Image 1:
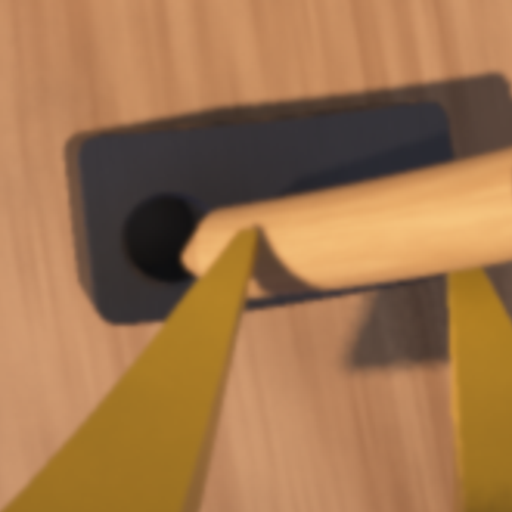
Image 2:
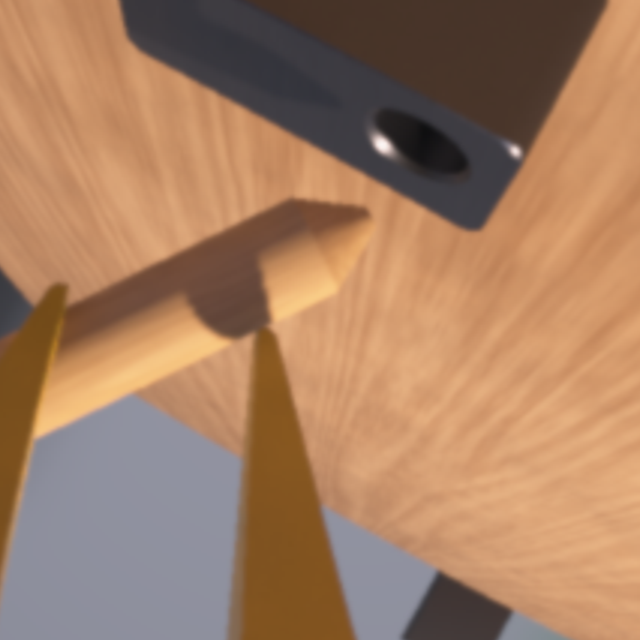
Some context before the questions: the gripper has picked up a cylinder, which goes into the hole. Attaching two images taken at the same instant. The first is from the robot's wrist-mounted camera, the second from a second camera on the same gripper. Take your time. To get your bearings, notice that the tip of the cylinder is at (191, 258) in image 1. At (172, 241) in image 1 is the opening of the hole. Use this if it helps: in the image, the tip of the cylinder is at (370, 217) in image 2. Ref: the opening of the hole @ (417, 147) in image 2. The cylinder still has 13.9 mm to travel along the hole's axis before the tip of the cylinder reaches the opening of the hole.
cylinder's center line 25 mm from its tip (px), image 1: (308, 242)
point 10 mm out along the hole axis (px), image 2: (385, 200)
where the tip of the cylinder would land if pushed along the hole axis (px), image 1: (175, 248)

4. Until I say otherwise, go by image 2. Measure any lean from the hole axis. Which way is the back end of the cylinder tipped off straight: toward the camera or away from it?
The back end is tipped away from the camera.

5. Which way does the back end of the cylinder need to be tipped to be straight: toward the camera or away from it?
The back end needs to be tipped toward the camera.
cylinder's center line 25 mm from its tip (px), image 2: (213, 293)
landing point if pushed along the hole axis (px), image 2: (415, 141)

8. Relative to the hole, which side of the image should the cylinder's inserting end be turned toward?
Left

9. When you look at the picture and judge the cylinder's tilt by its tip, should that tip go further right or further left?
The tip should go further left.
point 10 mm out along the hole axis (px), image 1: (183, 247)

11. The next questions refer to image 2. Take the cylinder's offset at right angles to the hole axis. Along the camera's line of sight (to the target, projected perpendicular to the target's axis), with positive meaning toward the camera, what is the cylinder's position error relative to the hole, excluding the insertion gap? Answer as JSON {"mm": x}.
{"mm": 1}
